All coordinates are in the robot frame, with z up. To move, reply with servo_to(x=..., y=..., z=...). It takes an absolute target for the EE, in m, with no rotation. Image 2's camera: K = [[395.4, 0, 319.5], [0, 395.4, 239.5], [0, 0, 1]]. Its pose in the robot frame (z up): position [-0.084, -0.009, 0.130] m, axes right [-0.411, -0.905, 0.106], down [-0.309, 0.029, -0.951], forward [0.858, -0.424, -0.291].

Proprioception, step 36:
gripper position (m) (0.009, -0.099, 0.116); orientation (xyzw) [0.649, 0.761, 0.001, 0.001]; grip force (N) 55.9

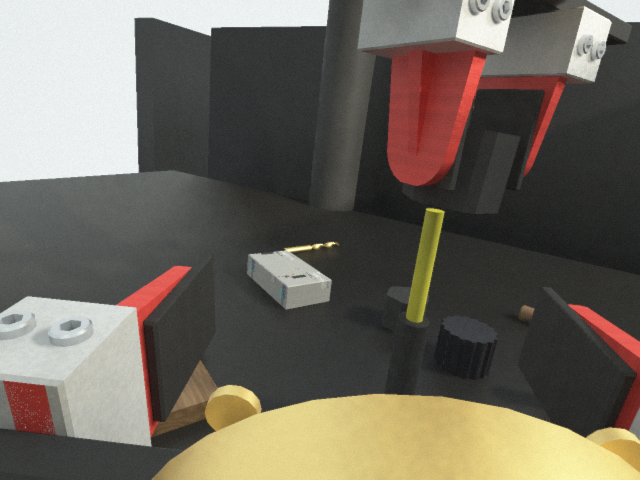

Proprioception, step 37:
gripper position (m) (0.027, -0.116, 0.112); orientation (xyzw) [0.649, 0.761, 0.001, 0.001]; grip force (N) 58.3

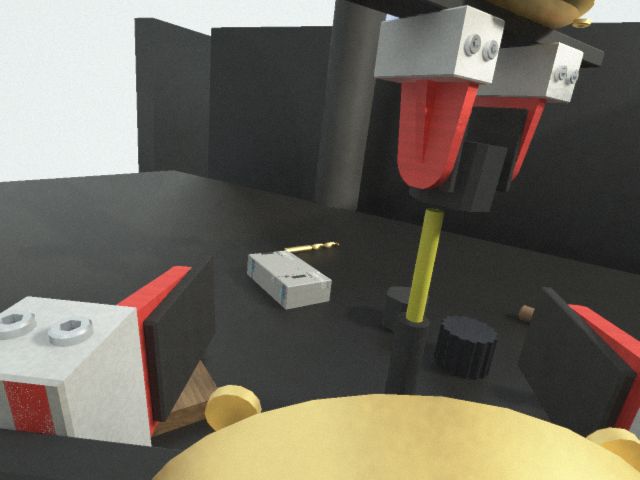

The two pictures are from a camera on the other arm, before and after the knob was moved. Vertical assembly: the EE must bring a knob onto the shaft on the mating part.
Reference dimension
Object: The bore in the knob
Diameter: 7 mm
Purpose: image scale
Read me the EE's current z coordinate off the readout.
0.112

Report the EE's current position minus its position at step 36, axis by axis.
(0.018, -0.017, -0.004)
